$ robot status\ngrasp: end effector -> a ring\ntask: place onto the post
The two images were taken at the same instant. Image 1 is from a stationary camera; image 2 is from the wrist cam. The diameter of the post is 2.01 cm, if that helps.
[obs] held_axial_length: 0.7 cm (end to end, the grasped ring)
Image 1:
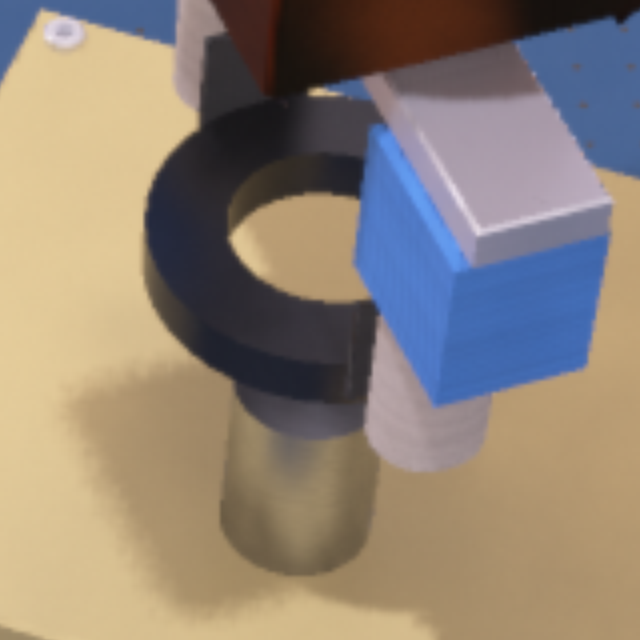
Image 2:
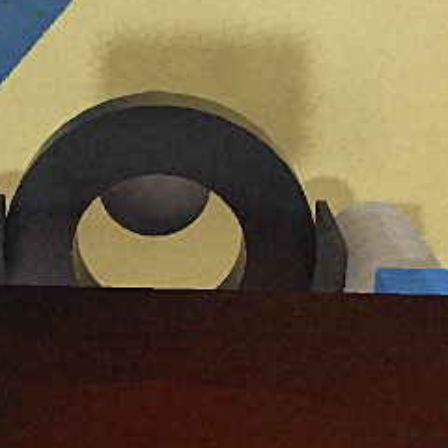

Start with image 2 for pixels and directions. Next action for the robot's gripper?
It's lined up and straight, so guide it straight on.
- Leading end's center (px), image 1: (325, 267)
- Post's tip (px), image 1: (311, 380)
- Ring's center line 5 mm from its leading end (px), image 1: (329, 239)
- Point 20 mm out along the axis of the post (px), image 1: (324, 272)
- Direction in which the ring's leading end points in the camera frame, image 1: [-0.04, 0.63, 0.78]
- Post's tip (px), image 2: (154, 184)
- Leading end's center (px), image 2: (159, 234)
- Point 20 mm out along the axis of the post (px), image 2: (152, 232)
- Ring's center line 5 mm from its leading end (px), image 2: (158, 249)
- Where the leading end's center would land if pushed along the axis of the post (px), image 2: (160, 188)
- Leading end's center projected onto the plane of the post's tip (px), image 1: (313, 374)
